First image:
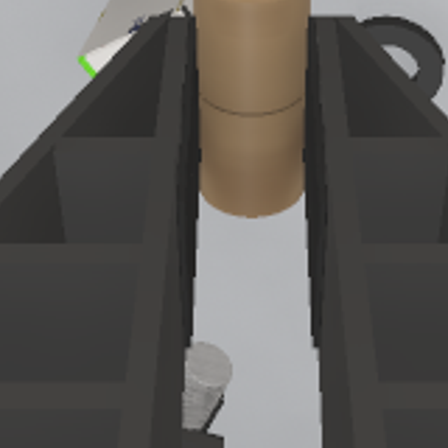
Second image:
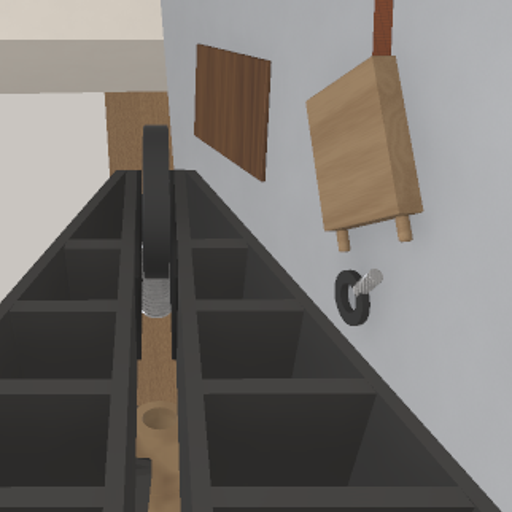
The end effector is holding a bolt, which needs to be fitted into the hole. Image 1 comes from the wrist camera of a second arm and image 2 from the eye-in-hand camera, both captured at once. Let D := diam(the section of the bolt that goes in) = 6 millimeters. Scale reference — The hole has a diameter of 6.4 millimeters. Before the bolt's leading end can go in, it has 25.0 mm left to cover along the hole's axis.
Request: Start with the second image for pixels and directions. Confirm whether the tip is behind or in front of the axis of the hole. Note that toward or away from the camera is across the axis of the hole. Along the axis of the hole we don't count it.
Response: In front
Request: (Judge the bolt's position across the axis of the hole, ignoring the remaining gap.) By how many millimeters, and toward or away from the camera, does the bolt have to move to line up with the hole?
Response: 4.7 mm away from the camera.
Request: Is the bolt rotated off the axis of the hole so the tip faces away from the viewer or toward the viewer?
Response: Away
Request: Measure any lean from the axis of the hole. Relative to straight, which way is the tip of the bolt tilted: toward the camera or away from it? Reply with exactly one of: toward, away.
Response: away
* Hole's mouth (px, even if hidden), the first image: (252,181)
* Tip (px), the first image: (208,362)
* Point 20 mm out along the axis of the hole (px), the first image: (252,327)
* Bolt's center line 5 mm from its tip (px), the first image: (192,392)
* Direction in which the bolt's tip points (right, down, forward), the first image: [0.38, -0.80, -0.46]
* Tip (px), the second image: (156,305)
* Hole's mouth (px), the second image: (159,418)
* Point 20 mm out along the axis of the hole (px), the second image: (158,318)
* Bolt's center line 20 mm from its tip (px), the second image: (156,215)
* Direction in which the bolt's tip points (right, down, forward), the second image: [0.01, 0.81, 0.58]
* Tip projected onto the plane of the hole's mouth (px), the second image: (158,435)
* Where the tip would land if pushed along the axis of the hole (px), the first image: (203,183)
